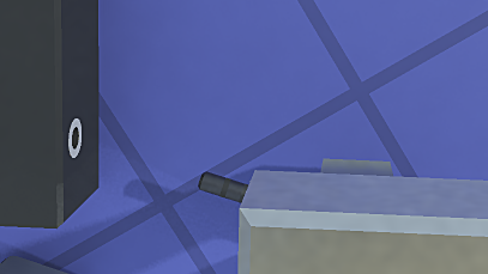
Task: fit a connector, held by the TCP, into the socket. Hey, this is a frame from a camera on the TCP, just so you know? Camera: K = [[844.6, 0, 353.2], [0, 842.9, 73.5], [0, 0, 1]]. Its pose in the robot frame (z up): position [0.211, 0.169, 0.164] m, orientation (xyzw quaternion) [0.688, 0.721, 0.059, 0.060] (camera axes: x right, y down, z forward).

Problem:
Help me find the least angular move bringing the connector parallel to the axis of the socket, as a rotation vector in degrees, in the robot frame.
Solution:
[0, 0, 16]
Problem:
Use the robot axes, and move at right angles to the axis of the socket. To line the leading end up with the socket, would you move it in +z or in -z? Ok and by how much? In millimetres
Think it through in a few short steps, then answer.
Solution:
Move down in the image ≈ -6.4 mm, along [0.96, 0.00, 0.28]
Move away from the camera ≈ 1.7 mm, along [0.28, 0.00, -0.96]
z: -6.4 × 0.28 + 1.7 × -0.96 = -3.4 mm
=> -z, 3.4 mm
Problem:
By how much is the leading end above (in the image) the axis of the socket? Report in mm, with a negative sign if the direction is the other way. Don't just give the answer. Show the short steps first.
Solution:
Leading end at (200, 179), socket at (75, 138)
Gap along the axis ≈ 23.3 mm
Pushed straight in, it lands at (69, 173)
Its miss has a component of 35.9 px down in the image
Scale that way ≈ 5.61 px/mm
Offset = 35.9 / 5.61 = 6.4 mm
=> -6.4
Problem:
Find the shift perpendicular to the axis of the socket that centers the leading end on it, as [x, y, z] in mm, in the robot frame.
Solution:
[-5.7, 0.0, -3.4]
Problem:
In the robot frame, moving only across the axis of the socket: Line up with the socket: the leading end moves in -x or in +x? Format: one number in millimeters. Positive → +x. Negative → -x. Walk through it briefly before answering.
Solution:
Move down in the image ≈ -6.4 mm, along [0.96, 0.00, 0.28]
Move away from the camera ≈ 1.7 mm, along [0.28, 0.00, -0.96]
x: -6.4 × 0.96 + 1.7 × 0.28 = -5.7 mm
=> -5.7
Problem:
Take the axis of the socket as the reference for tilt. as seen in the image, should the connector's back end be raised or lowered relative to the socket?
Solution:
it should be raised.
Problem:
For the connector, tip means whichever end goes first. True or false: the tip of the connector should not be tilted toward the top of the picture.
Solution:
True
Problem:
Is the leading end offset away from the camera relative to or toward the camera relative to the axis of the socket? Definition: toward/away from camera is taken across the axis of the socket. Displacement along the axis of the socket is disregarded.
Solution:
Toward
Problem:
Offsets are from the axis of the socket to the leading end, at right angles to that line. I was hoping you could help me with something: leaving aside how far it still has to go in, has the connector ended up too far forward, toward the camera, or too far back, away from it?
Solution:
forward
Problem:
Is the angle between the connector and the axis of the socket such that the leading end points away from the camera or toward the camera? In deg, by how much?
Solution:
Toward, 5°
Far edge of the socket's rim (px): (78, 138)
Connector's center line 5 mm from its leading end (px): (227, 188)
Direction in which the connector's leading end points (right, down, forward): [-0.95, -0.31, -0.06]
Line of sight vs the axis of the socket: 72°
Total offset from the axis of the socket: 6.6 mm
